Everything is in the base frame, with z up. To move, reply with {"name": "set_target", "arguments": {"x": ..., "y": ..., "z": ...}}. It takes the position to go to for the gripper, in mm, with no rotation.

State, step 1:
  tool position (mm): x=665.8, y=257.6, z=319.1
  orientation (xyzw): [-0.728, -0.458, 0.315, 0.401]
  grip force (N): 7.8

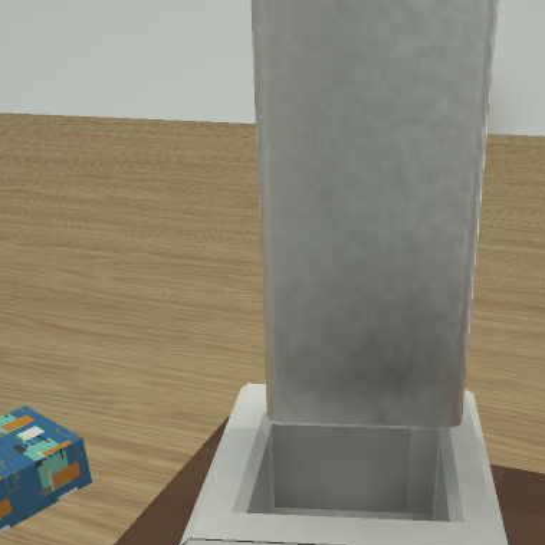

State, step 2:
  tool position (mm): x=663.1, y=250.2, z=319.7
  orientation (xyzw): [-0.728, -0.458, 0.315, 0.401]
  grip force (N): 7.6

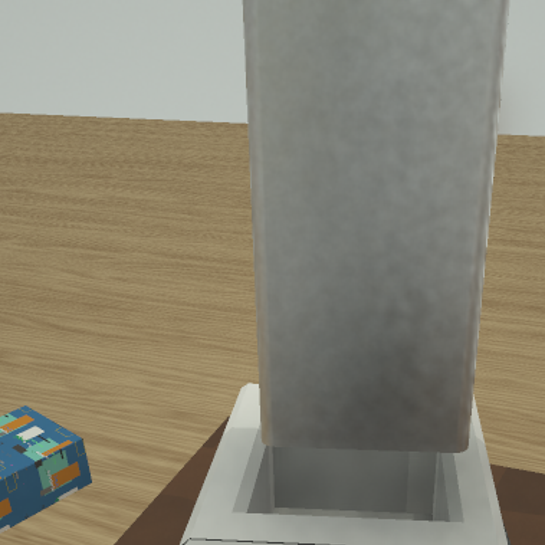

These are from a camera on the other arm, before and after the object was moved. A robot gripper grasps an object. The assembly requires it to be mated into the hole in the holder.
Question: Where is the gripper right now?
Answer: x=663.1, y=250.2, z=319.7
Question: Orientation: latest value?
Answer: [-0.728, -0.458, 0.315, 0.401]
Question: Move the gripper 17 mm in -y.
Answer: {"name": "set_target", "arguments": {"x": 663.1, "y": 233.2, "z": 319.7}}
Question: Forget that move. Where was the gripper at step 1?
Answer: x=665.8, y=257.6, z=319.1
